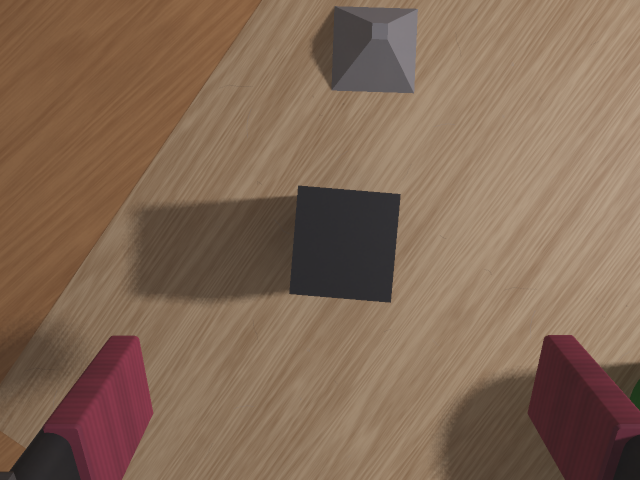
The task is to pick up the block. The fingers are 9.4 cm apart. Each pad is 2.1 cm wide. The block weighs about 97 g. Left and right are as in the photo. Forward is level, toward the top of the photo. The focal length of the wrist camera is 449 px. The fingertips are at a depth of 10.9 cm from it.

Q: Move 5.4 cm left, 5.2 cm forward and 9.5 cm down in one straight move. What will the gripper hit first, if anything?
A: The block

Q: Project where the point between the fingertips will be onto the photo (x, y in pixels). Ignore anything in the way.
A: [213, 189]

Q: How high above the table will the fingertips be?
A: 3.5 cm
